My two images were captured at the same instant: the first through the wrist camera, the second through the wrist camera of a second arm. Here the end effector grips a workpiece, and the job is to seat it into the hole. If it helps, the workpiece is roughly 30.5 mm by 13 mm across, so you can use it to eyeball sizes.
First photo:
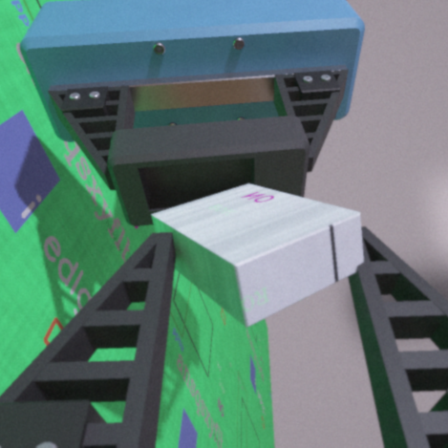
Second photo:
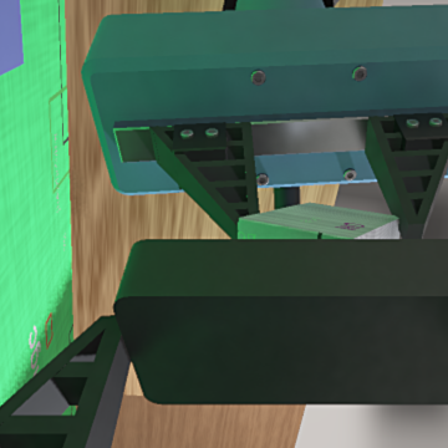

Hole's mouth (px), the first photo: (199, 185)
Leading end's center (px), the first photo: (206, 219)
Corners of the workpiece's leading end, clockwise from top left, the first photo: (150, 214), (248, 183), (254, 224), (162, 258)
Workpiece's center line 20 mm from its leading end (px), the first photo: (242, 236)
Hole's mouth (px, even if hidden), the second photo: (282, 302)
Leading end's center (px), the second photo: (290, 254)
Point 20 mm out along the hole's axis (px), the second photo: (283, 239)
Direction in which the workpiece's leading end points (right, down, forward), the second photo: [-0.43, 0.25, -0.87]
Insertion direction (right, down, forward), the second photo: [0.00, 0.72, -0.69]
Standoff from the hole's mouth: 22 mm
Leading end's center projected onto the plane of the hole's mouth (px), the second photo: (290, 321)
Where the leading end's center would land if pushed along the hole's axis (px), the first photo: (203, 171)
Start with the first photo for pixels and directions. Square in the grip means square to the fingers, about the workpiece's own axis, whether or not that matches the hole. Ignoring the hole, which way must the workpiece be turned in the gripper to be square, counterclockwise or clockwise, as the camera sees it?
It must be turned clockwise in the gripper.
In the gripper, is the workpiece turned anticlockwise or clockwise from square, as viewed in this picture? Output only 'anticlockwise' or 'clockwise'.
anticlockwise
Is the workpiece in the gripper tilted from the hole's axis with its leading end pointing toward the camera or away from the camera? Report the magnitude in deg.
Away, 31.3°
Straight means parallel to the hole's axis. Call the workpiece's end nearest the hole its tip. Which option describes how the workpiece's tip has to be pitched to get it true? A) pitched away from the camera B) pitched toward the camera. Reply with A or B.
B
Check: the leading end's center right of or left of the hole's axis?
Right
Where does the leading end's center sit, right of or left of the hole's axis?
Right
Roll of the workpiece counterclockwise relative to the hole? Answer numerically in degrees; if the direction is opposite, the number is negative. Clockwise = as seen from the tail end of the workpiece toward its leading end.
-1.3
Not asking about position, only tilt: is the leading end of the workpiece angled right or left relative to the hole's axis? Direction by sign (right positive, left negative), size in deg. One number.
-24.4
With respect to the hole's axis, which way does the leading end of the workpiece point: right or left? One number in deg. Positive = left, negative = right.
24.4
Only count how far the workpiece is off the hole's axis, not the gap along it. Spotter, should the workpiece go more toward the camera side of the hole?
No
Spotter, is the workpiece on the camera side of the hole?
Yes
